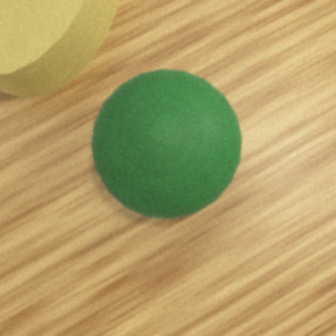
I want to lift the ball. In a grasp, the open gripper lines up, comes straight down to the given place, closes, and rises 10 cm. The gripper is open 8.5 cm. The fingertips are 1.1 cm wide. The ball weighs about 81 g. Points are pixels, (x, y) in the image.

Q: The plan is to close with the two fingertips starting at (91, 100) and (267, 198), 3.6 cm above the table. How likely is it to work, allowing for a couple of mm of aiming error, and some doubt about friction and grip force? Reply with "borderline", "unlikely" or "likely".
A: likely
